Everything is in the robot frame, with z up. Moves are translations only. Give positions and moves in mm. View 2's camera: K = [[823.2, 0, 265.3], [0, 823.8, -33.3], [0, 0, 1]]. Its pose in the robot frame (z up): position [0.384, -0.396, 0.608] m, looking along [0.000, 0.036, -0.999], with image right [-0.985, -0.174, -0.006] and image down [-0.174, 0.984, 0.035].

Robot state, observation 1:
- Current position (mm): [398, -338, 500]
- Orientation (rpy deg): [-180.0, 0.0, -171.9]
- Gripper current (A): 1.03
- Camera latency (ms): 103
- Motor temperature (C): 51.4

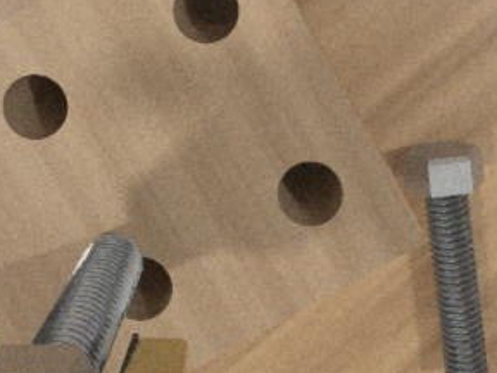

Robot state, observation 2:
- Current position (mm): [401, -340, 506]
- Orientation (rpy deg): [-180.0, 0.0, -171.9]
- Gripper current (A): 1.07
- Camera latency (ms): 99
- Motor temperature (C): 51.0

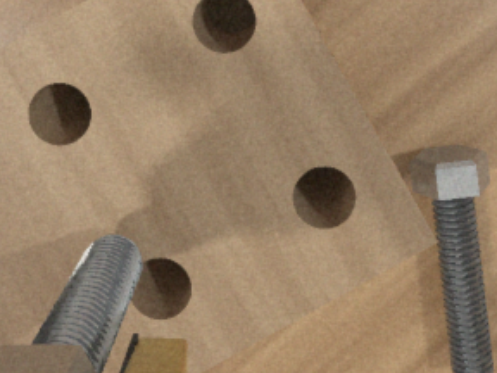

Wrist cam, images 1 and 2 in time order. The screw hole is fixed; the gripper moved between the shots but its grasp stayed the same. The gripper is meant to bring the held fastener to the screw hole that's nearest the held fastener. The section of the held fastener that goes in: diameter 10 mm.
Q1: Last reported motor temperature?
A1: 51.0 C
